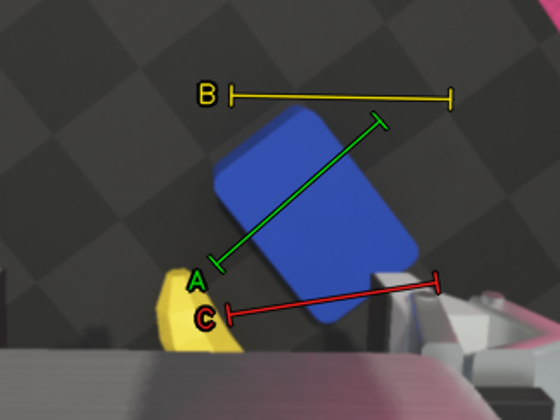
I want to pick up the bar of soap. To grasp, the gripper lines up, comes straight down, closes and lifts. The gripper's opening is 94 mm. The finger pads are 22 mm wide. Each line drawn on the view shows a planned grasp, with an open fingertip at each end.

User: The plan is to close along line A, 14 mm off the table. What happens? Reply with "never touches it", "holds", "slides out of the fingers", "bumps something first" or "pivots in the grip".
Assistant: holds
